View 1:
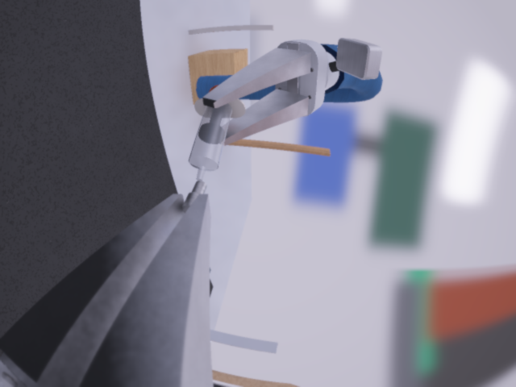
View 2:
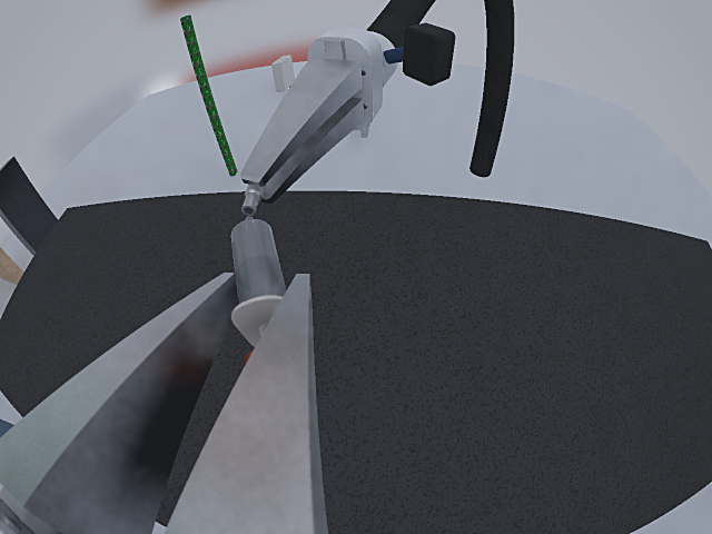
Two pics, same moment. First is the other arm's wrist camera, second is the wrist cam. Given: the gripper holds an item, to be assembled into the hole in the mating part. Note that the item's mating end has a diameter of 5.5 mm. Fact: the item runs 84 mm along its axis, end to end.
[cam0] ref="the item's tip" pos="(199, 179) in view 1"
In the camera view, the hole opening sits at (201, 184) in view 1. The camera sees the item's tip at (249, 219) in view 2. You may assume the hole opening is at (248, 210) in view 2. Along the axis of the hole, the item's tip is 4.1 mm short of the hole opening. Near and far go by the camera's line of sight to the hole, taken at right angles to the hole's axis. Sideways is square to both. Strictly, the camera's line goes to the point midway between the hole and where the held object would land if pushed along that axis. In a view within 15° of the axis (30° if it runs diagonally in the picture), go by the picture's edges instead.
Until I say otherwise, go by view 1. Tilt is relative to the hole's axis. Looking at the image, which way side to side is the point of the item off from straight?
Right
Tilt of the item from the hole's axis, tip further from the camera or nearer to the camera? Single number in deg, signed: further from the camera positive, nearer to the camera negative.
18
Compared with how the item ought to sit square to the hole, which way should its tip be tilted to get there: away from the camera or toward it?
Toward it
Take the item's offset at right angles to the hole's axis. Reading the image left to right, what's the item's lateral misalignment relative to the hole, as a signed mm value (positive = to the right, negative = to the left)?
-2.7 mm
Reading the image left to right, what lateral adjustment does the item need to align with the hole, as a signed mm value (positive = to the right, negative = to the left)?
+2.7 mm
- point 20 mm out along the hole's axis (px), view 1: (209, 166)
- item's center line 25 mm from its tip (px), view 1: (207, 150)
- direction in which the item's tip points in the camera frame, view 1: [-0.12, 0.93, -0.36]
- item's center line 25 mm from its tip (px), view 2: (254, 251)
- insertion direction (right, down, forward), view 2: [0.01, -0.82, 0.57]
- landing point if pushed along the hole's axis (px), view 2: (250, 213)
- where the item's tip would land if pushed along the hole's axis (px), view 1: (197, 183)
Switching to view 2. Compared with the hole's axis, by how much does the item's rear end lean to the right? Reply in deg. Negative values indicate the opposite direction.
17
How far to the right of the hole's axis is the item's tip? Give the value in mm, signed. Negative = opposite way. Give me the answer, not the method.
1.9
